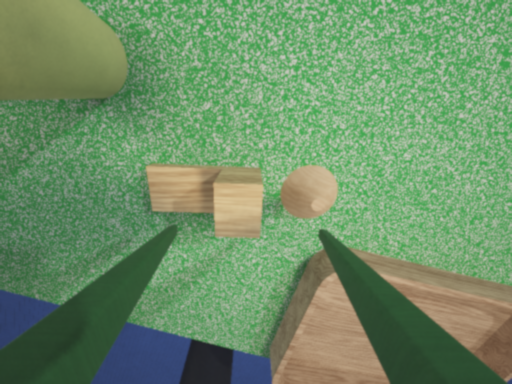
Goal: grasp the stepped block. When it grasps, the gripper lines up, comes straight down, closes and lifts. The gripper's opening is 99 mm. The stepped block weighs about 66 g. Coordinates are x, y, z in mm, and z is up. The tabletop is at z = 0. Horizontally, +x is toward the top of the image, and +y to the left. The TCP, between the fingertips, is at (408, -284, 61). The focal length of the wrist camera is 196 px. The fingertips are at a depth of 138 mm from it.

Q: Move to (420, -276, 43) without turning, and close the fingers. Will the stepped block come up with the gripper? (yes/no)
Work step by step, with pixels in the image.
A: Open fingertips: (173, 203) and (302, 206)
Their height above the table: 43 mm
Way in: clear.
The fingers overlap it by 10 mm from their tips.
Width at the pads: 33 mm
Once gripped, the pads press on it head-on.
Weight: about 66 g
Center of mass: (222, 195), 15 mm horizontally from the middle of where it's gripped
The pads can hold that.
Answer: yes
